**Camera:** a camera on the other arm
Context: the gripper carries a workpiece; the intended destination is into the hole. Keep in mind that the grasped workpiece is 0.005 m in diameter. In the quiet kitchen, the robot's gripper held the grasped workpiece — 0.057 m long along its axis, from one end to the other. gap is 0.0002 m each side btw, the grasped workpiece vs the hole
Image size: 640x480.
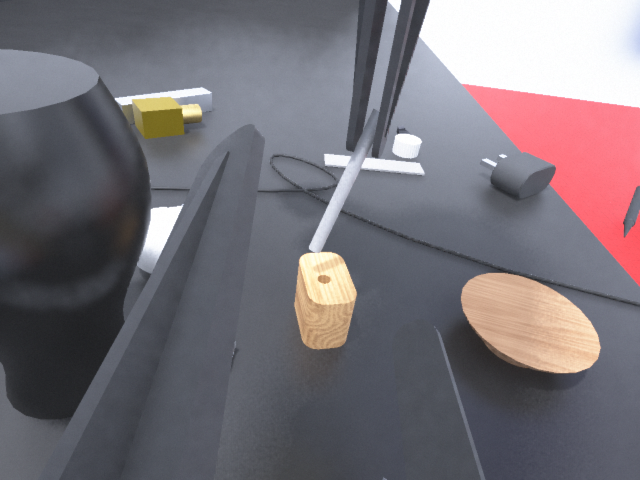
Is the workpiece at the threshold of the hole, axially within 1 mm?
No
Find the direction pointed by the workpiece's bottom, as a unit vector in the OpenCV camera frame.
[-0.40, 0.85, 0.34]
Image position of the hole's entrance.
[324, 278]
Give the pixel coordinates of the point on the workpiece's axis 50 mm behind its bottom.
[371, 129]
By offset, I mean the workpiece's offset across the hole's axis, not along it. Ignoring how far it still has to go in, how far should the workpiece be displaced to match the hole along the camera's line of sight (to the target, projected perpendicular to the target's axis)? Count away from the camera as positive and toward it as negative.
-2.9 mm
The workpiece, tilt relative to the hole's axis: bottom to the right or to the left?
Left
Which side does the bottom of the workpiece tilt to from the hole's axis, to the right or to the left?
Left
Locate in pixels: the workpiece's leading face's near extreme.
[314, 252]
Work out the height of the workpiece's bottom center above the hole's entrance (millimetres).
11.4 mm
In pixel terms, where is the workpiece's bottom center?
[314, 249]
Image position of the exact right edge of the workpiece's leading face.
[320, 252]
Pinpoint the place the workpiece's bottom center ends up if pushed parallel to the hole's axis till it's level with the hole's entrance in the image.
[311, 271]
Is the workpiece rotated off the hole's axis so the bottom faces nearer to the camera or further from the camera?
Nearer
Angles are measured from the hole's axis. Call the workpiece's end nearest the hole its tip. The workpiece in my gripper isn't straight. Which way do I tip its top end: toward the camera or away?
Toward the camera.
